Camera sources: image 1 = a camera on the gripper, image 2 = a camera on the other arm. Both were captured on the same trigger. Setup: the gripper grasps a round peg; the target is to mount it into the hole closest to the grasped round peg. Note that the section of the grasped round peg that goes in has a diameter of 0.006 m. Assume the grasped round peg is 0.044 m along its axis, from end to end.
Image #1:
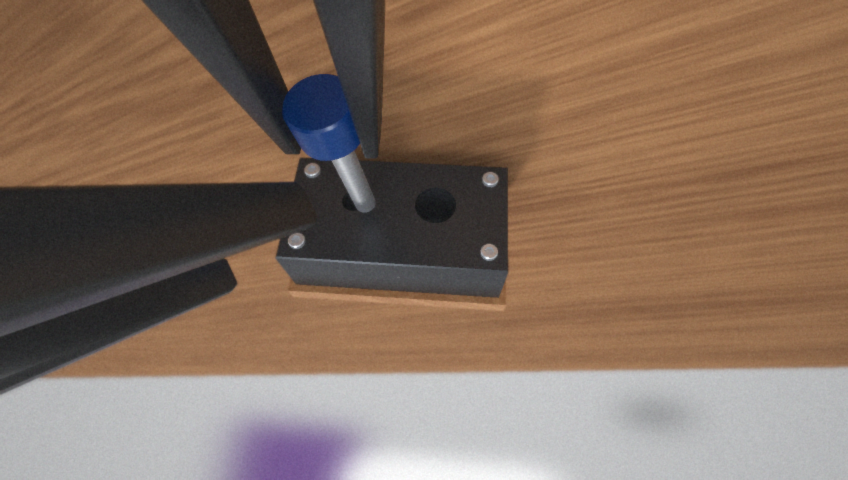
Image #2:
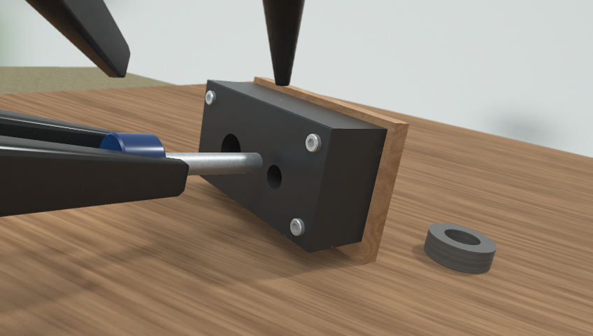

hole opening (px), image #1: [353, 200]
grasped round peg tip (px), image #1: [365, 203]
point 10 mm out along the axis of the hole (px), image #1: [348, 182]
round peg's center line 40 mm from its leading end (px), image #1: [323, 115]
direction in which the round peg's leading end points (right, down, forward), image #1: [0.10, 0.40, 0.91]
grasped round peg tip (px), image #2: [256, 162]
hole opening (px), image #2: [274, 177]
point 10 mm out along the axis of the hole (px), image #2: [246, 179]
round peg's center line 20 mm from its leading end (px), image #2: [199, 163]
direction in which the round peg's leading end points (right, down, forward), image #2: [0.71, -0.02, 0.71]
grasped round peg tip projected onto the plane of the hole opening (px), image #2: [266, 162]
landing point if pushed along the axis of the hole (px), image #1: [367, 210]

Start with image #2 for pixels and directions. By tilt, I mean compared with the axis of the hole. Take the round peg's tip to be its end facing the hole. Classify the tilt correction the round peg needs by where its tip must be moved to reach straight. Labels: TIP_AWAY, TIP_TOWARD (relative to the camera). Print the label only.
TIP_TOWARD

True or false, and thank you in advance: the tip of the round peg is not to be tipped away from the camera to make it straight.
True

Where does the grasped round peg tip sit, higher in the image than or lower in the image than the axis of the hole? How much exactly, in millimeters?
higher, 4.5 mm

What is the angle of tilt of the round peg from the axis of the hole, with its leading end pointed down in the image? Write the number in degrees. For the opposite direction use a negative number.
1

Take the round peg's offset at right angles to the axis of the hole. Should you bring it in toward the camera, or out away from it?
In toward the camera

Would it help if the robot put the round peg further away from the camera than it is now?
No
